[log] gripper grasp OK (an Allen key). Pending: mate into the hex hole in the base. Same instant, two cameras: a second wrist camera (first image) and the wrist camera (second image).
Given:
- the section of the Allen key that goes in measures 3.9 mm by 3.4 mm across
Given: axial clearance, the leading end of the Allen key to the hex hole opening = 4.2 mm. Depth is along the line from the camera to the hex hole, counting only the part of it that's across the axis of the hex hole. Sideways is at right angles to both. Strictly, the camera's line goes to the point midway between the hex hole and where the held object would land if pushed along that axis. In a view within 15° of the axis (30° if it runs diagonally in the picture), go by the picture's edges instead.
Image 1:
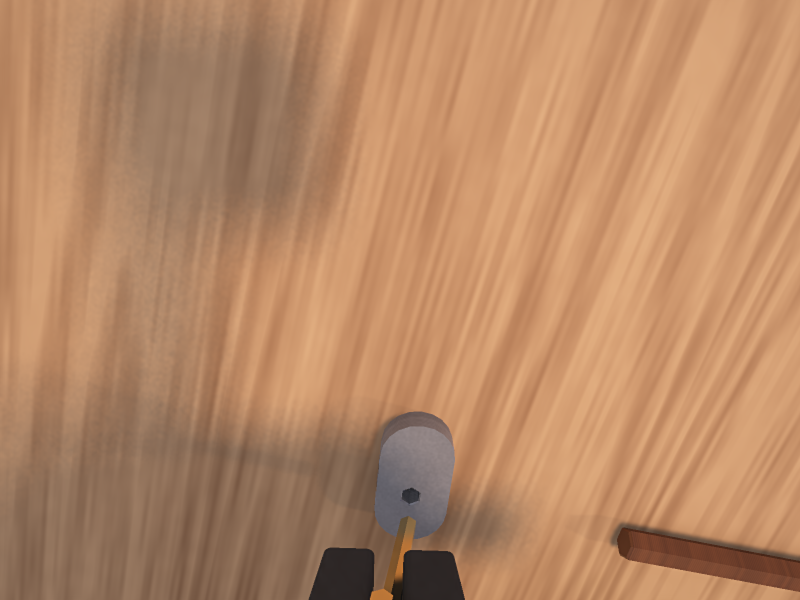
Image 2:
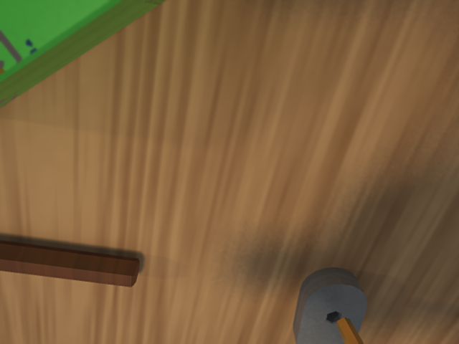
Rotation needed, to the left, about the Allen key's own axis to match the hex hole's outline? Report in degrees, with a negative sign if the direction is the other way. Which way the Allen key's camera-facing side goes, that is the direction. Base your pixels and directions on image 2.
-4
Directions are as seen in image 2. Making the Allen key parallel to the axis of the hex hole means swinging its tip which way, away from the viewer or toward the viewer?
Away
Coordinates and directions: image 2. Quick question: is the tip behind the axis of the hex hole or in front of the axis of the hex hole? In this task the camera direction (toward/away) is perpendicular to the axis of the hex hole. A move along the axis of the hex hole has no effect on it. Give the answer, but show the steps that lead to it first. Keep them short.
Image 2: tip at (342, 321), hex hole at (334, 317)
Image 1: tip at (408, 522), hex hole at (410, 496)
Let g be the gap along the axis, d the offset away from image 2's camera, and s the offset to the right in image 2
s ≈ 1.6 mm
In image 2 it looks 1.3 mm out along the axis: 0.78 g + 0.62 d - 0.01 s = 1.3
In image 1 it looks 5.3 mm out along the axis: 0.63 g - 0.74 d + 0.23 s = 5.3
Solving: g = 4.2 mm, d = -3.1 mm
Final answer: In front
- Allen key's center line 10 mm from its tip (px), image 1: (400, 556)
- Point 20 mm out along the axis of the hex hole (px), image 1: (412, 568)
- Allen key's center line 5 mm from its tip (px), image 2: (352, 339)
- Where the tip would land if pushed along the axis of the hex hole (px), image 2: (337, 308)
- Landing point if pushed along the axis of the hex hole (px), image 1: (408, 509)
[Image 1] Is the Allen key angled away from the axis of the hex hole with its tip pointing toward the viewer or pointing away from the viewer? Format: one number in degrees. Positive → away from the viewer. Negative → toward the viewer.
3
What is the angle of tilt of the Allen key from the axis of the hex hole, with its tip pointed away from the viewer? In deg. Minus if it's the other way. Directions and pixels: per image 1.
3
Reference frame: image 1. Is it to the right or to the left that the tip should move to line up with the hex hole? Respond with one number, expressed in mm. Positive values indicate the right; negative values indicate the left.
0.6
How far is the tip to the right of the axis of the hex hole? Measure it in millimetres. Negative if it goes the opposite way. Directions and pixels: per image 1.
-0.6
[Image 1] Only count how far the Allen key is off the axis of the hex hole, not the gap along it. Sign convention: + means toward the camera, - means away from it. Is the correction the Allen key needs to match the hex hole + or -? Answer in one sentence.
The correction is +.
